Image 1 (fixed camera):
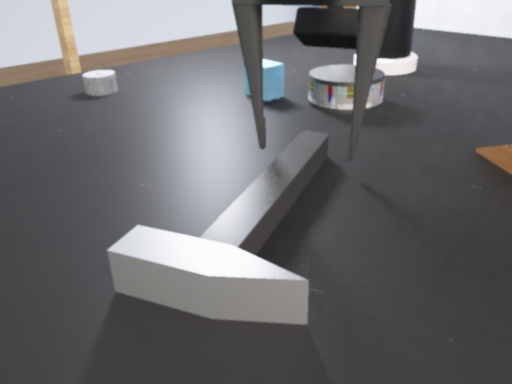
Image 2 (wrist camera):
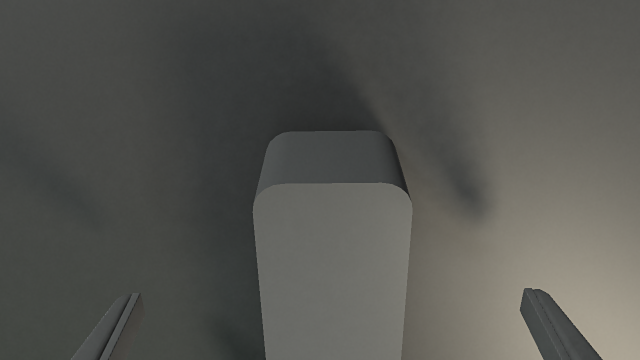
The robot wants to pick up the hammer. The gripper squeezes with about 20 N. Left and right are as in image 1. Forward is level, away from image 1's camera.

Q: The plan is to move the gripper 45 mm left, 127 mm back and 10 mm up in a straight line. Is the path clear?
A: Yes.
